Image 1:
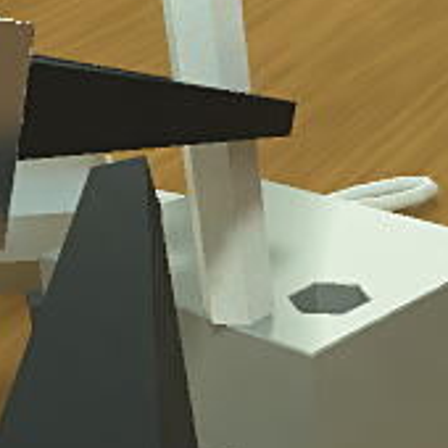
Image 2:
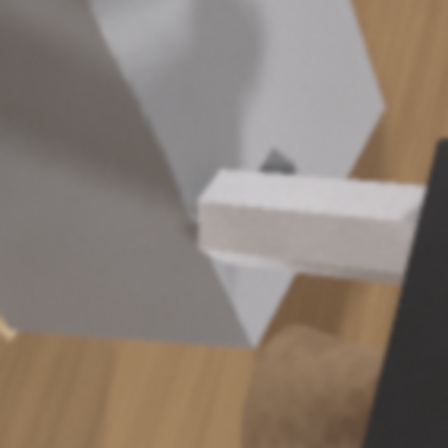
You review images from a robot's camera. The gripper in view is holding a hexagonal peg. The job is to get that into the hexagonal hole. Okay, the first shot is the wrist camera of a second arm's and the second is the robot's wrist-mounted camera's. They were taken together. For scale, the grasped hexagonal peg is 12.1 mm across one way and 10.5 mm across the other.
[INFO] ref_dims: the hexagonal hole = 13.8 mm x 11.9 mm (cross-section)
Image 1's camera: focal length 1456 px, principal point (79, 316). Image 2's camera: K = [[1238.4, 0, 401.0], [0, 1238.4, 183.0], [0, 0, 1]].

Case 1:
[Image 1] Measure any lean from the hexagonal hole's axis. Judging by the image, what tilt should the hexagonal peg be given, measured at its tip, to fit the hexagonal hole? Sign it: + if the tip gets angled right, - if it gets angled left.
-2°

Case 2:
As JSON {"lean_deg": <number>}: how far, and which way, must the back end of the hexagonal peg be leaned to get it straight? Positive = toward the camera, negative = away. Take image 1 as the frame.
{"lean_deg": -4}

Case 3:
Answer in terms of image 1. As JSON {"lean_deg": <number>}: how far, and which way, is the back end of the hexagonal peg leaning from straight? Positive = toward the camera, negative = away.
{"lean_deg": 4}

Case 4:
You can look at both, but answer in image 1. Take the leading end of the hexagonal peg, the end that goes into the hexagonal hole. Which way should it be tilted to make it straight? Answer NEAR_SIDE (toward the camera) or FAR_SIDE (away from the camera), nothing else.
NEAR_SIDE

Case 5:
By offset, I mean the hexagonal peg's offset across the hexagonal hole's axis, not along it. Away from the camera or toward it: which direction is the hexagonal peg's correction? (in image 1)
Away from the camera.

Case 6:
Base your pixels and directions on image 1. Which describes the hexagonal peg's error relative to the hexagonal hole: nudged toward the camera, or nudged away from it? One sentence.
It's nudged toward the camera.

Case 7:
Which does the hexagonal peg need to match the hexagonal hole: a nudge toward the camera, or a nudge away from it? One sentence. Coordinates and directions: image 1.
It needs a nudge away from the camera.

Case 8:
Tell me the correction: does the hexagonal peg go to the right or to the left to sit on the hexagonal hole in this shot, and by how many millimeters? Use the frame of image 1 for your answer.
To the right, 14.8 millimeters

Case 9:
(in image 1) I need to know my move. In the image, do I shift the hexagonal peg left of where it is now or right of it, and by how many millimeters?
Right of it, 14.8 mm
